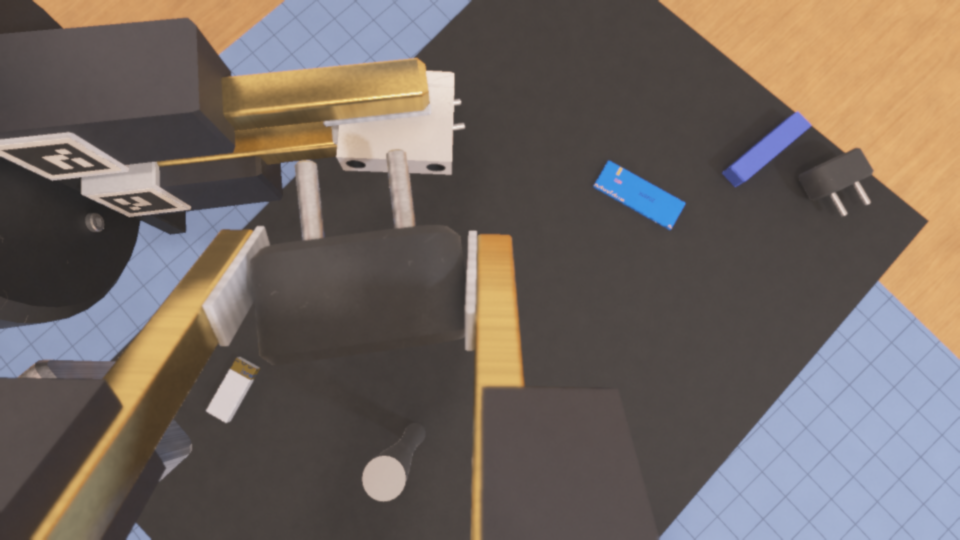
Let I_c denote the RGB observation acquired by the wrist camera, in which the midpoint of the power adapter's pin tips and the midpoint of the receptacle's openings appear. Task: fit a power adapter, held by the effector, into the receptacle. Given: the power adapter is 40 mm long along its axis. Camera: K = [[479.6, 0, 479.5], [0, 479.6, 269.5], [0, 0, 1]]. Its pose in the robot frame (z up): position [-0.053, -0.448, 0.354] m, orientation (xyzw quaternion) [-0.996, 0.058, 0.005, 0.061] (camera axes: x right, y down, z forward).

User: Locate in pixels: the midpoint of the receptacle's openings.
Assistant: [396, 166]
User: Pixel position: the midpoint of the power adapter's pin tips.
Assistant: [350, 157]
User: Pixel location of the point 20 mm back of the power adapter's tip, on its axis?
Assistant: [361, 251]
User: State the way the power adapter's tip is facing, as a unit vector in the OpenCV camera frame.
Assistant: [-0.13, -0.99, 0.07]
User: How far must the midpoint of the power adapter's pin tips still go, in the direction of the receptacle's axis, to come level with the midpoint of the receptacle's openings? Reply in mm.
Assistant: 4 mm
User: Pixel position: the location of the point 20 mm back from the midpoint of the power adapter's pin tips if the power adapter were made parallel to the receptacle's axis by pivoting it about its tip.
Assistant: [343, 249]
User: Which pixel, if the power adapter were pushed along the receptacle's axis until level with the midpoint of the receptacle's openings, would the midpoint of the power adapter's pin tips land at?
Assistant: [352, 138]
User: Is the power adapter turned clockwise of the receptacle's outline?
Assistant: No.
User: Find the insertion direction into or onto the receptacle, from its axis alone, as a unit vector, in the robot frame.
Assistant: [0.13, 0.99, -0.09]
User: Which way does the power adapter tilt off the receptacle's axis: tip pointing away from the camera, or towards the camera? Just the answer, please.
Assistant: towards
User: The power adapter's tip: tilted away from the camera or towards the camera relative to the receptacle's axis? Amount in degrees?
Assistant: 6° towards
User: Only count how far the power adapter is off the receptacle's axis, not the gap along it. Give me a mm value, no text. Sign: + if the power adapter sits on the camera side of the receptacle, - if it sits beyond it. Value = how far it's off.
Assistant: 12
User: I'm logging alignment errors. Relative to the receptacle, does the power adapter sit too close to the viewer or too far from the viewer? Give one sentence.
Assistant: It sits too close to the viewer.
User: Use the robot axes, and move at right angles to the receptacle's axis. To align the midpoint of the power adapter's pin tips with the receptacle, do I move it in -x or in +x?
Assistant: +x
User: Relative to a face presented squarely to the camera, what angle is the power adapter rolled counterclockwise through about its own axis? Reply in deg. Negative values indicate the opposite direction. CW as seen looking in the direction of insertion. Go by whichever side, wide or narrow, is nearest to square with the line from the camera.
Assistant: 12
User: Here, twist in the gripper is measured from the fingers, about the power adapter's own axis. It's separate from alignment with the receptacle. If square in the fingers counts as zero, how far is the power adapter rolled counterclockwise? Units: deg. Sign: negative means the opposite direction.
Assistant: -1
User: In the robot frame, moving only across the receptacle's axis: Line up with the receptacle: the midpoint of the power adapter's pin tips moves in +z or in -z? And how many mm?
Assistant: 14 mm -z
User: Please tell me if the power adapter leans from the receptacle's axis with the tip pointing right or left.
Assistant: left
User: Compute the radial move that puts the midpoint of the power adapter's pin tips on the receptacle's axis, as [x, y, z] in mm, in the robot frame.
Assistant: [6.6, -2.1, -13.6]
